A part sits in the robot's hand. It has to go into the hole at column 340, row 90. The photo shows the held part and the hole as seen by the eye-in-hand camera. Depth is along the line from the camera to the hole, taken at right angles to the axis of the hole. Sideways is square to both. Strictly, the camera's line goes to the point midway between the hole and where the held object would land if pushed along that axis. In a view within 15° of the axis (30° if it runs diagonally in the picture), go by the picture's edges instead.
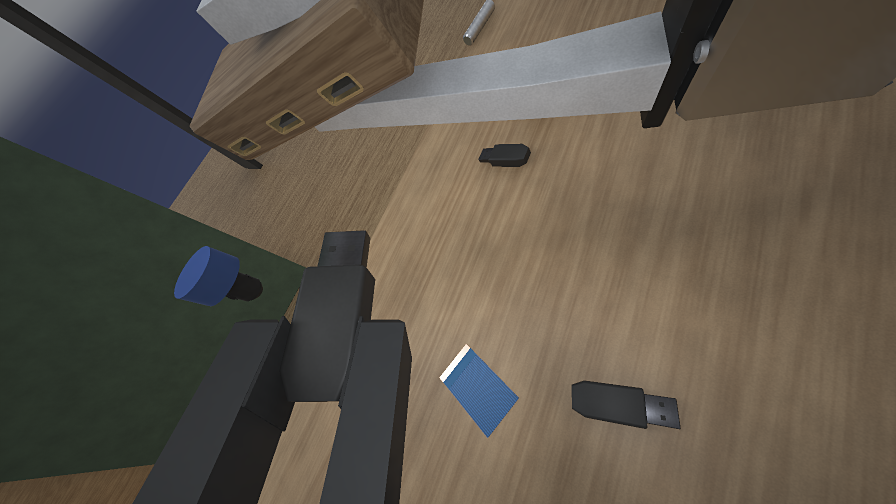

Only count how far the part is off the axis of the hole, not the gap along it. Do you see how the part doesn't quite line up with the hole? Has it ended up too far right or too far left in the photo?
It's ended up too far right.
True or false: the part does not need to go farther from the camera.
True
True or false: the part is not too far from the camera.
False
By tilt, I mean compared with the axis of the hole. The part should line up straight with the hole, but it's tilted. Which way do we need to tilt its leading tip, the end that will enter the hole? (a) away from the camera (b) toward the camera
b
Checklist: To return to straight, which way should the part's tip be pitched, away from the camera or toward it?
The tip should be pitched 11° toward the camera.
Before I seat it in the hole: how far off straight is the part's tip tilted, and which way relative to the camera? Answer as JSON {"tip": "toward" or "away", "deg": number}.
{"tip": "away", "deg": 11}
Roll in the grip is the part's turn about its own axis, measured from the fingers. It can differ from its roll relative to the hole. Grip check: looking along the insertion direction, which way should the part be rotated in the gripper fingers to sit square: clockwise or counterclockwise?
Clockwise
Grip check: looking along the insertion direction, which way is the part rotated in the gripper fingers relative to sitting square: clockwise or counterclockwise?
Counterclockwise
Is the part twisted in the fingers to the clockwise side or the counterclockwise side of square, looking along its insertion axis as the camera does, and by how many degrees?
the counterclockwise side, 4 degrees
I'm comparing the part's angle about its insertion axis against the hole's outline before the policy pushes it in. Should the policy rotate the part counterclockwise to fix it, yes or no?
Yes.
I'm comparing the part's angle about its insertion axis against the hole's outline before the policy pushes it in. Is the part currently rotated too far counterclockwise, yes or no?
No.
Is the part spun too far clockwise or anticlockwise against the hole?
clockwise
